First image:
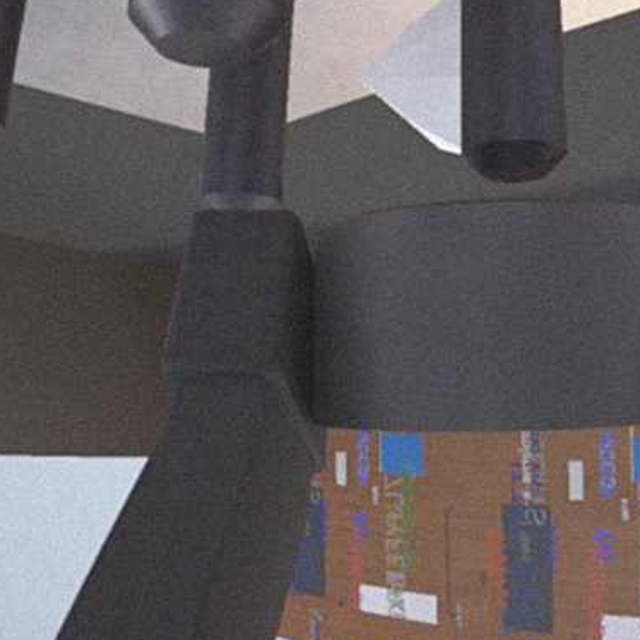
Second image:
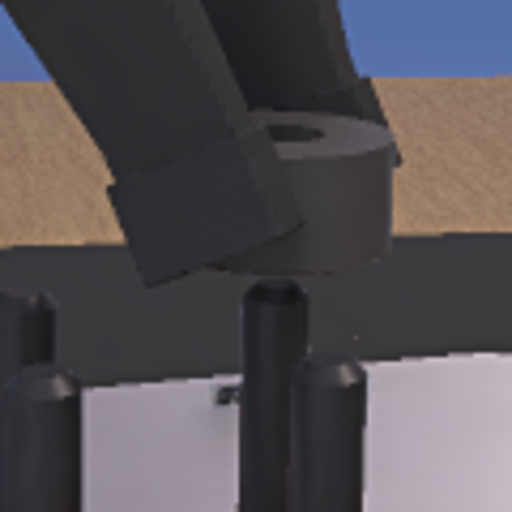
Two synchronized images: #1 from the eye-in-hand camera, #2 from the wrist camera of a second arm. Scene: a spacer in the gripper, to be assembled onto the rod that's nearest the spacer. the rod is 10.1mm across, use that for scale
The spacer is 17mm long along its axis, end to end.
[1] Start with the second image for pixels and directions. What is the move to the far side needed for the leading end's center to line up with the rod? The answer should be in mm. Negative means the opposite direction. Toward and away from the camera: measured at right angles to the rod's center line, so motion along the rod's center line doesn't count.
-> 1
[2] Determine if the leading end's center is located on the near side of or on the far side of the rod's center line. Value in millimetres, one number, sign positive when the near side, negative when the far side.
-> 1
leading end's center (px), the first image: (504, 239)
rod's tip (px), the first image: (515, 175)
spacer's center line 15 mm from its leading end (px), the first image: (508, 403)
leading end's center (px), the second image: (275, 244)
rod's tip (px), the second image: (276, 282)
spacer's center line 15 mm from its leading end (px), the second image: (277, 145)
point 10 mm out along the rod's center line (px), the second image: (278, 216)
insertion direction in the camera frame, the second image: [-0.04, 0.98, 0.19]
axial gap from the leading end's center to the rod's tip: 6 mm
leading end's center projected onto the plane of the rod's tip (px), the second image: (274, 284)
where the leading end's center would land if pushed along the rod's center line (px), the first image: (503, 175)
